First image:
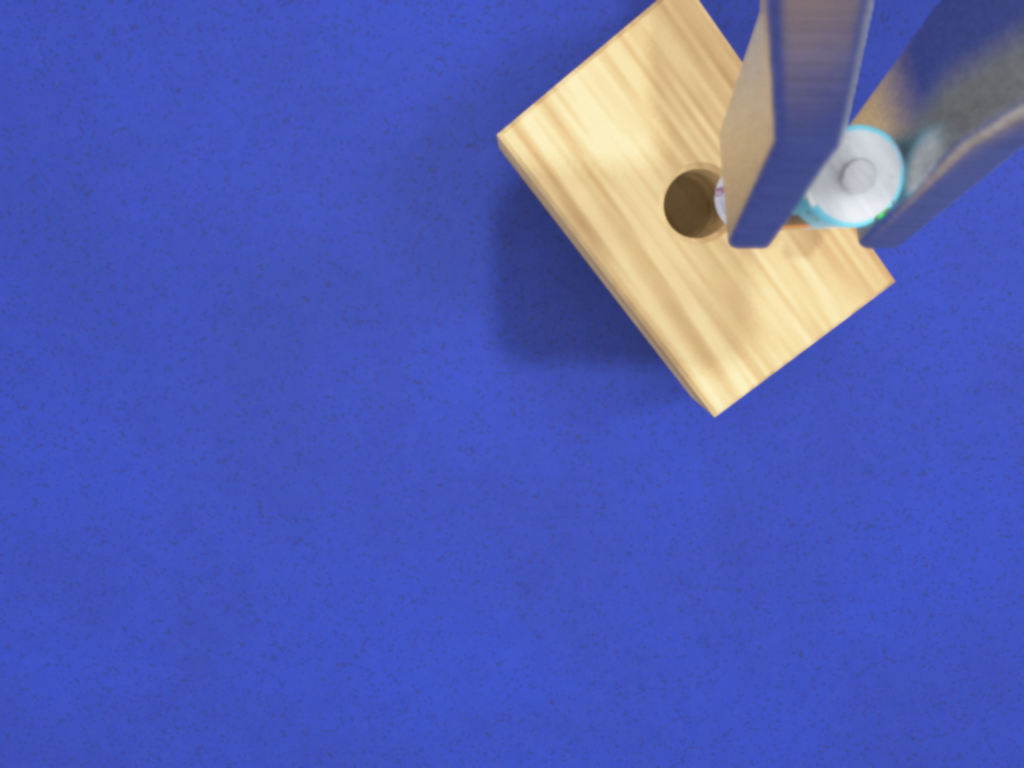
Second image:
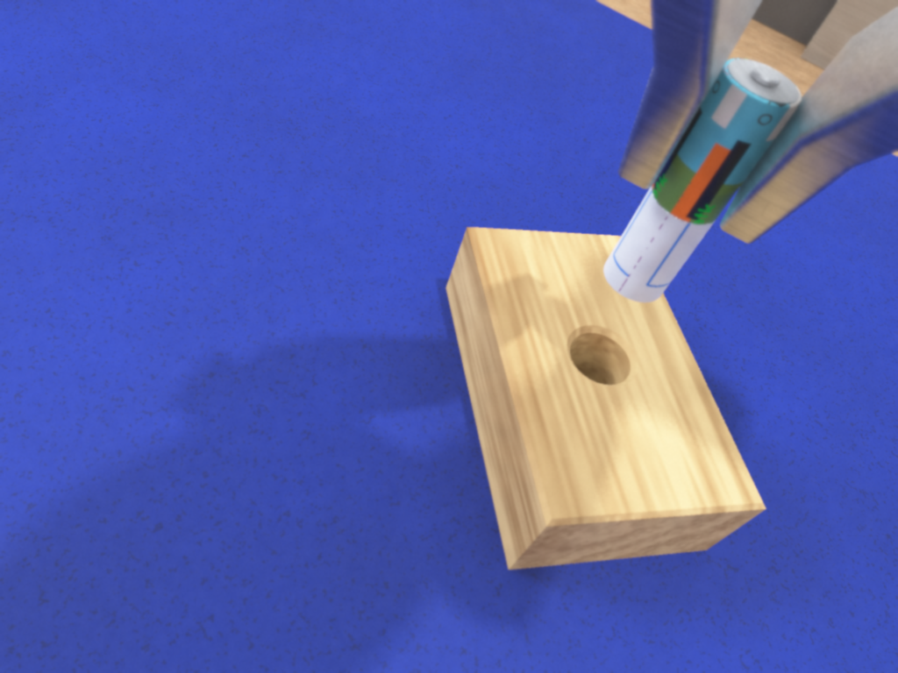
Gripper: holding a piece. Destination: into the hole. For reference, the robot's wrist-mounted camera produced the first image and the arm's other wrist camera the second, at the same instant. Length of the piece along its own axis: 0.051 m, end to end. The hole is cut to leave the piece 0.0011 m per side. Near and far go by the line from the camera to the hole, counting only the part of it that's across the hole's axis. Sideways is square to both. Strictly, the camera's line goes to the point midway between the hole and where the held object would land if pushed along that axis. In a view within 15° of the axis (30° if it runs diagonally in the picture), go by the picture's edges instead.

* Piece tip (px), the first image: (748, 196)
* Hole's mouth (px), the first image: (698, 203)
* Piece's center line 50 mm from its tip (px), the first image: (855, 176)
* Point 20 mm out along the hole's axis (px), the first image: (721, 199)
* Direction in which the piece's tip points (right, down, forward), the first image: [0.00, -0.19, 0.98]
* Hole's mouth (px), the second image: (602, 354)
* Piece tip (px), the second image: (632, 279)
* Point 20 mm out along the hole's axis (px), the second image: (637, 304)
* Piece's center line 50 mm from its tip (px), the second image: (763, 80)
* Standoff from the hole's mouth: 25.6 mm
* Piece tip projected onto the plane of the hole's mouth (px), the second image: (588, 347)
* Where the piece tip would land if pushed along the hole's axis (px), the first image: (715, 202)
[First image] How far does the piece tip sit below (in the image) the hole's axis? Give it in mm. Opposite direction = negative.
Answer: -0.2
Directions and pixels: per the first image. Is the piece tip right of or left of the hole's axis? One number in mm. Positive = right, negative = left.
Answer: 4.1
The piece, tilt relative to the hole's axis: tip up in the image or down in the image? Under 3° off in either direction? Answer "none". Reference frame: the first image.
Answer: none
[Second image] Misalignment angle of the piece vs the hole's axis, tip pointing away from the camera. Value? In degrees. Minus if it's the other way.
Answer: 0
